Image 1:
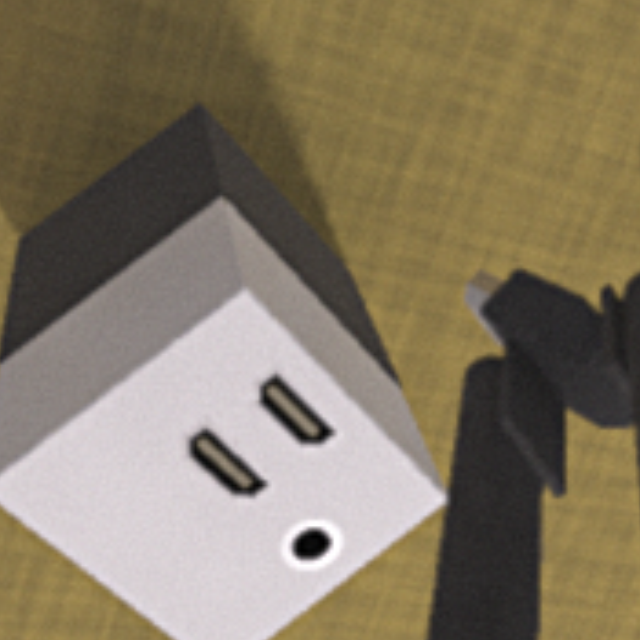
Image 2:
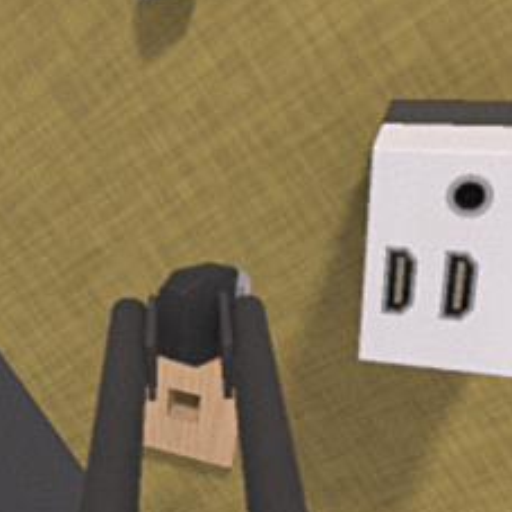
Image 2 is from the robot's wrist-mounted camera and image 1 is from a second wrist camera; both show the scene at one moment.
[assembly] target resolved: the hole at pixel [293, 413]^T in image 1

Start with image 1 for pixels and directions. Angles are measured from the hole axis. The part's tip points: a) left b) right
a
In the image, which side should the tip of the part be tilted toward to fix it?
Right
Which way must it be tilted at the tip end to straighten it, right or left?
right
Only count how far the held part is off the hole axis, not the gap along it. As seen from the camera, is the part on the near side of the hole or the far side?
near
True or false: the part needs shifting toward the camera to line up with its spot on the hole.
False
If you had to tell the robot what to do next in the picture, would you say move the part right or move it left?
I'd say move it left.
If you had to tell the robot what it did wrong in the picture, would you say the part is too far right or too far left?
I'd say it's too far right.
